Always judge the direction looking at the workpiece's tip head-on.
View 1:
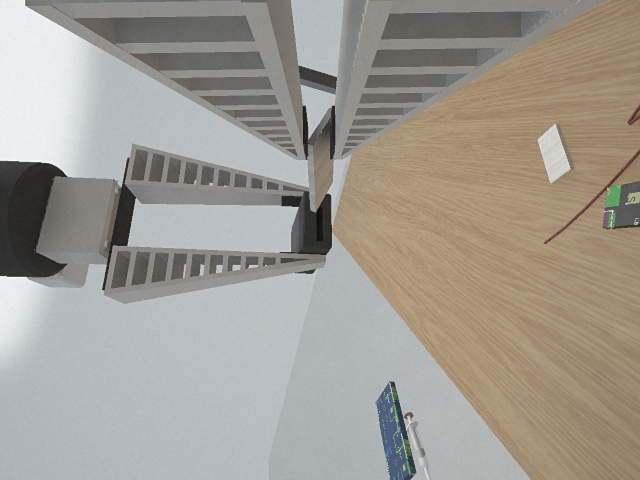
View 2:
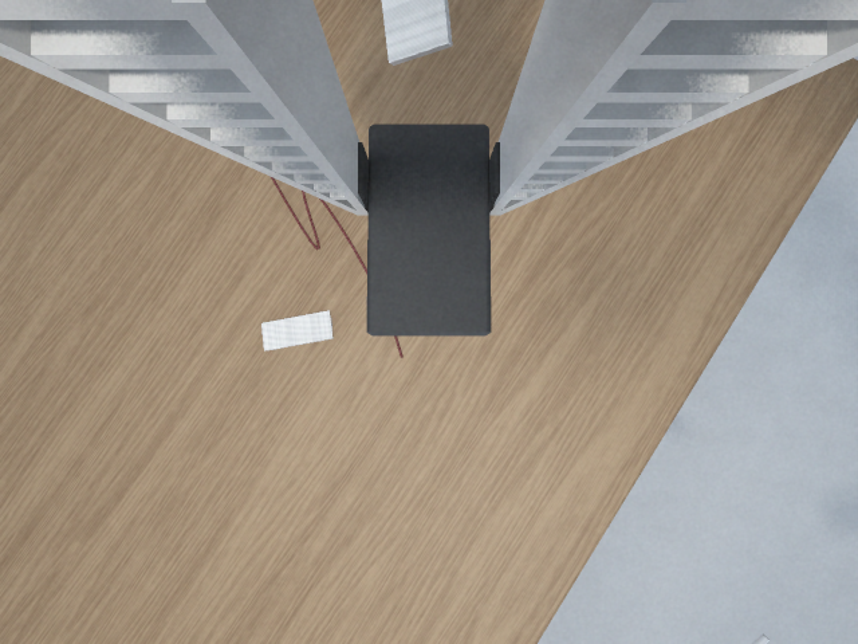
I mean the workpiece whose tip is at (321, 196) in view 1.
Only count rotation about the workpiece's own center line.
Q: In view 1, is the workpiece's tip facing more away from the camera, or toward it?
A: Away
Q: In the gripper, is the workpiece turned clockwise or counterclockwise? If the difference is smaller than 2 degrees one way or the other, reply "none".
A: Counterclockwise
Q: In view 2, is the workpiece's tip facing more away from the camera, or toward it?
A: Toward
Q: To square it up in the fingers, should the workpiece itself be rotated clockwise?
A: Yes
